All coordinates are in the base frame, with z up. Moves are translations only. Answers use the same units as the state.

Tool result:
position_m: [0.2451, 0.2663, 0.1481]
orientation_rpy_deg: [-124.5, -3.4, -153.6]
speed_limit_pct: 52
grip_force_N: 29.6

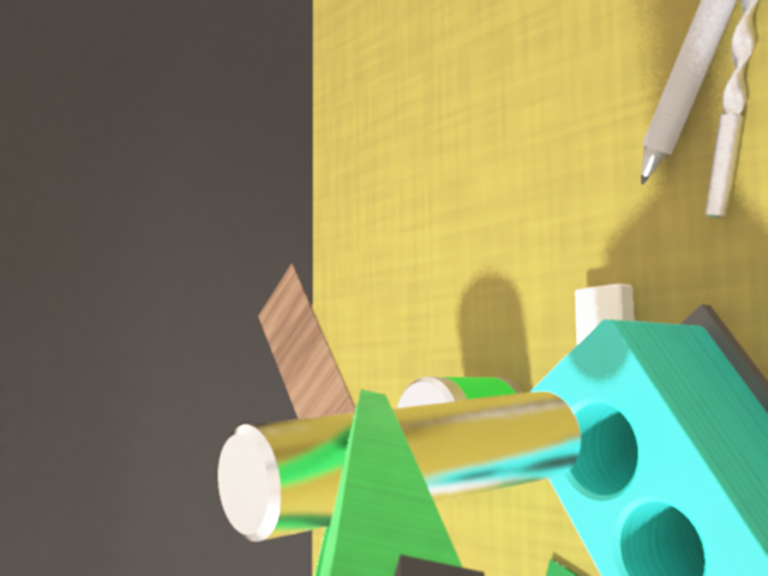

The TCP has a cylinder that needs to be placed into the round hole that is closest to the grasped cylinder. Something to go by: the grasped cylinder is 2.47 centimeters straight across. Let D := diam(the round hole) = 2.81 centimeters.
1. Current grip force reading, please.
29.6 N
